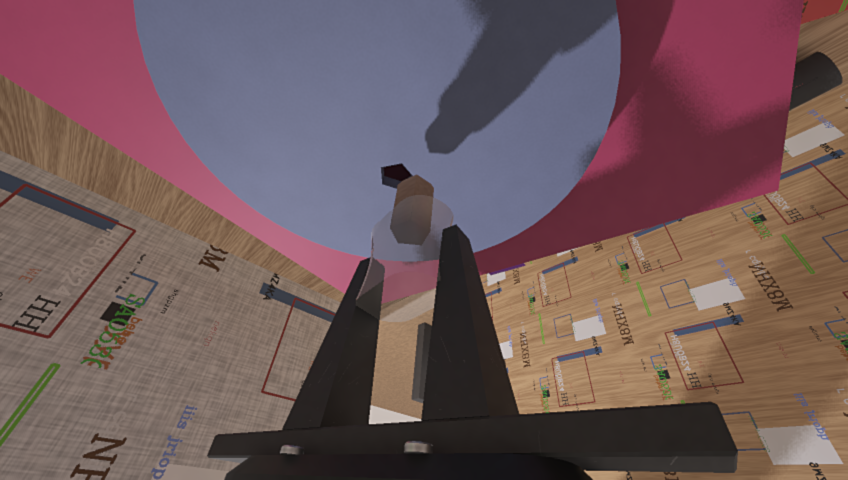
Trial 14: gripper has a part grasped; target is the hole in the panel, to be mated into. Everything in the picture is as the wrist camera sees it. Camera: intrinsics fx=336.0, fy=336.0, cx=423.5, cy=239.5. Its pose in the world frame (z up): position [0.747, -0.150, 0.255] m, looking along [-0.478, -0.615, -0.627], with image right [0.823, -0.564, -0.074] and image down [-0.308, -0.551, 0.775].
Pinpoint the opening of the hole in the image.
(396, 177)

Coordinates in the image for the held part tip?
(416, 185)

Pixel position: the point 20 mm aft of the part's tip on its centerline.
(411, 225)

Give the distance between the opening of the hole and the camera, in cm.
14.2 cm

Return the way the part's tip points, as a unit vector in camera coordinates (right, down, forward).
[0.08, -0.78, 0.63]

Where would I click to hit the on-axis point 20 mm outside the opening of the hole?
(389, 212)

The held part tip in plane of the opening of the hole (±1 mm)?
no

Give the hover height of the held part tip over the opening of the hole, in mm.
11.7 mm

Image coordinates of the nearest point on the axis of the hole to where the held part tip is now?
(392, 196)

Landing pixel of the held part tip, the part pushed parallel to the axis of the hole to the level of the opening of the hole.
(419, 166)

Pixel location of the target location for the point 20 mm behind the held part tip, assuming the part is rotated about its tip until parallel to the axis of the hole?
(411, 225)

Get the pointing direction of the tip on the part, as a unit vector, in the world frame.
[0.00, 0.00, -1.00]

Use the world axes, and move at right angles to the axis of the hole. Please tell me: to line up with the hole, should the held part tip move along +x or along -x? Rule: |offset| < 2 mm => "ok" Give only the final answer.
-x

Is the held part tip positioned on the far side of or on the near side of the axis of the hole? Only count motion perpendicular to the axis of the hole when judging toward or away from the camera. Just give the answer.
near side

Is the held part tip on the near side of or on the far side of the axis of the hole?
near side

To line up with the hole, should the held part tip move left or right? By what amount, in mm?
left, 8.3 mm

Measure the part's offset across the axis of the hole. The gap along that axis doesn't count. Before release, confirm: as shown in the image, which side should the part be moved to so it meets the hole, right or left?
Left

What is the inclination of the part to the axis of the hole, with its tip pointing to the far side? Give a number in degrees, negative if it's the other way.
0

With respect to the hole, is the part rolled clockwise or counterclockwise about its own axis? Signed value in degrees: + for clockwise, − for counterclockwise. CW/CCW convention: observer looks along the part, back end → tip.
-17

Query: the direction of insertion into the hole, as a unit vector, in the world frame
[0.00, 0.00, -1.00]
